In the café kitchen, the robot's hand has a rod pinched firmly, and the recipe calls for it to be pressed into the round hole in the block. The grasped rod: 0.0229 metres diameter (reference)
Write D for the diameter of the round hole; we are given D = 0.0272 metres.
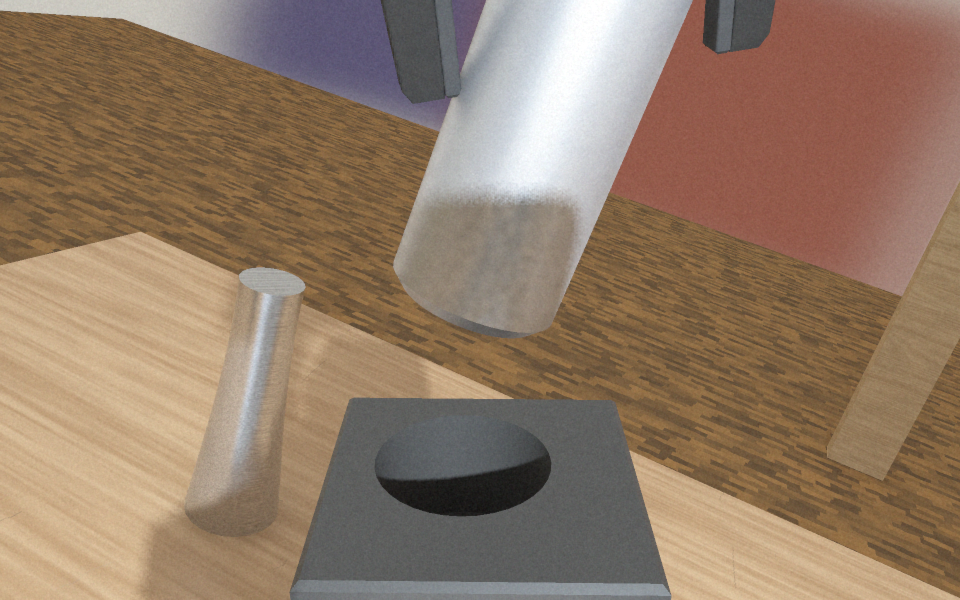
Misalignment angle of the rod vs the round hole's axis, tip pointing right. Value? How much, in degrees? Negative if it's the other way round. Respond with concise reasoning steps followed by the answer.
Tip at (468, 303)
30 mm back along its center line: (552, 91)
If it were straight, that would be at (468, 77)
The difference has a component of 83.9 px right
At about 8.1 px/mm, that's 83.9 / 8.1 = 10.4 mm
Its rear end leans asin(10.4 / 30) = 20° that way, so its tip points left
Answer: -20
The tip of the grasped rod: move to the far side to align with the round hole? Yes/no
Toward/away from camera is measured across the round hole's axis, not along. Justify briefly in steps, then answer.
Tip at (468, 303), round hole at (463, 460)
Gap along the axis ≈ 28.0 mm
Pushed straight in, it lands at (468, 475)
Its miss has a component of 14.9 px to the near side
Scale that way ≈ 3.8 px/mm
Offset = 14.9 / 3.8 = 3.9 mm
Answer: yes
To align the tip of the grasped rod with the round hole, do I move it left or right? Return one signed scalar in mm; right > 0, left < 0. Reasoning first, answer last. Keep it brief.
Tip at (468, 303), round hole at (463, 460)
Gap along the axis ≈ 28.0 mm
Pushed straight in, it lands at (468, 475)
Its miss has a component of 5.1 px right
Scale that way ≈ 6.58 px/mm
Offset = 5.1 / 6.58 = 0.8 mm
Answer: -0.8
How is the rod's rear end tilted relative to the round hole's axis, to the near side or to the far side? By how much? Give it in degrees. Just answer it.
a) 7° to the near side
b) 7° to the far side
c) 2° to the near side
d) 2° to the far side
d
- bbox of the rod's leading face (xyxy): [402, 271, 532, 338]
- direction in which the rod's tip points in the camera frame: [-0.35, 0.88, 0.32]
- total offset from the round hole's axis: 4.0 mm
